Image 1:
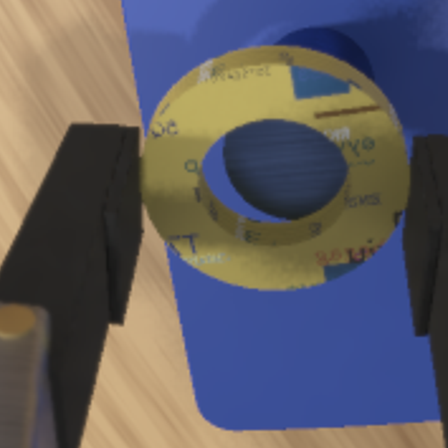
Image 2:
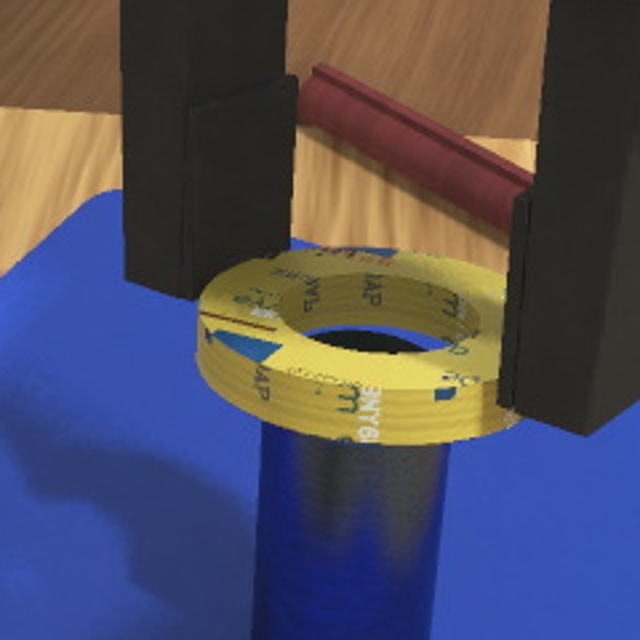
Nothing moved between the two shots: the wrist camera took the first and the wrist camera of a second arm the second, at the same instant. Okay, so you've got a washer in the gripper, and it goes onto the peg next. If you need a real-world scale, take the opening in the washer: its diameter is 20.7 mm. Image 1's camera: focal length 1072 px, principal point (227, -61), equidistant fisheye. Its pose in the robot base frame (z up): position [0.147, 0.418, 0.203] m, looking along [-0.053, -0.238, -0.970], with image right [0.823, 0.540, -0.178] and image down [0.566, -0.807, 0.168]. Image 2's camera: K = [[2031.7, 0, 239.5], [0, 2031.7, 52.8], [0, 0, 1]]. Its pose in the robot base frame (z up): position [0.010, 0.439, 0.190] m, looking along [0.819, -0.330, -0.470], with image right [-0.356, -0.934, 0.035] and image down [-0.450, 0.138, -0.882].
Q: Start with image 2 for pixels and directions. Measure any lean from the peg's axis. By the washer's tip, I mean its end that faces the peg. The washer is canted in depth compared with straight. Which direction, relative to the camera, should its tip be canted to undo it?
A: Away from the camera
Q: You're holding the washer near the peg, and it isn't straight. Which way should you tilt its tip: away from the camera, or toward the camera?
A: away
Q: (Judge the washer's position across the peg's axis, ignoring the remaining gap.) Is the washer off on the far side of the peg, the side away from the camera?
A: No
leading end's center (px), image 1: (275, 162)
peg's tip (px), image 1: (292, 156)
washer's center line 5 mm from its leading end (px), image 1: (274, 181)
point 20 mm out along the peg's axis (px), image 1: (272, 213)
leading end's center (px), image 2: (374, 365)
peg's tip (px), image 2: (359, 386)
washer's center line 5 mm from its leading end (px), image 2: (377, 320)
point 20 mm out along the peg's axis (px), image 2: (372, 225)
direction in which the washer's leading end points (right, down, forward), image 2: [-0.04, 0.96, 0.27]
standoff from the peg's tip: 4.0 mm
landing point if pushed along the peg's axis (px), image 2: (371, 396)
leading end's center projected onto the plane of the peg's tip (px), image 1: (279, 152)
